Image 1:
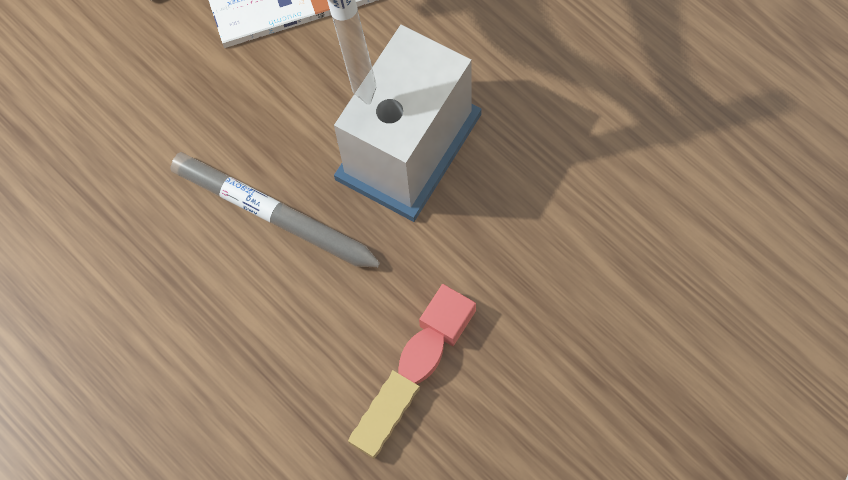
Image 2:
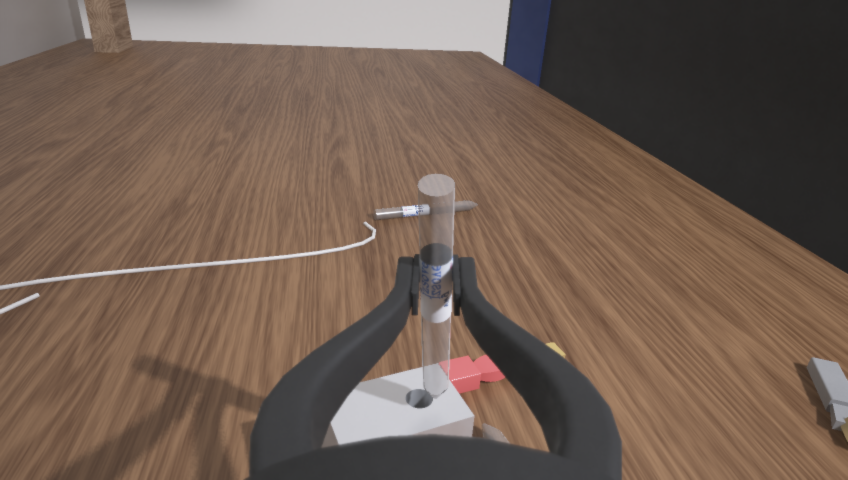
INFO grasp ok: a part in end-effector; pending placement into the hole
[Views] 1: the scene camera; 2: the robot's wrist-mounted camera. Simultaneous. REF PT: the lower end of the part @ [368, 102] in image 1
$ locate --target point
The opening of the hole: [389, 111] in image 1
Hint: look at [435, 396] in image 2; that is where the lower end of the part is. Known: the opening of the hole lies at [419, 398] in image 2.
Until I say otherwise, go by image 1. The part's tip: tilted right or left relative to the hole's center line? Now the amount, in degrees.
right, 4.1°
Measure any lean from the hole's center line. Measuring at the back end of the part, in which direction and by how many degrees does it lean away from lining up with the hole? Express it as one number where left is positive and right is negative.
+4.1°
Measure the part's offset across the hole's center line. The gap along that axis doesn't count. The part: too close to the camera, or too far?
Too far
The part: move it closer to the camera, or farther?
Closer
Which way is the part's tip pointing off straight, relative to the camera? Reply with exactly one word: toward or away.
toward
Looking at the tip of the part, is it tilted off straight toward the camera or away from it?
Toward
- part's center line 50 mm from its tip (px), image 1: [345, 14]
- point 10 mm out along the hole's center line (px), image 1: [388, 100]
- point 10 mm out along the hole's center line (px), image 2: [420, 379]
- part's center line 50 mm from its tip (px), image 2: [435, 314]
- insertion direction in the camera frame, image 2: [-0.05, 0.89, 0.45]
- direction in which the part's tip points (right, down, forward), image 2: [0.01, 0.74, 0.68]
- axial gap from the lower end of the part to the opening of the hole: 6.7 mm
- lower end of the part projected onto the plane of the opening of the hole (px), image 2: [434, 408]
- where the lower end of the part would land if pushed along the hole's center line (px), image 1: [369, 109]
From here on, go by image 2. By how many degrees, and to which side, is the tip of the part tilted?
2.7° to the right
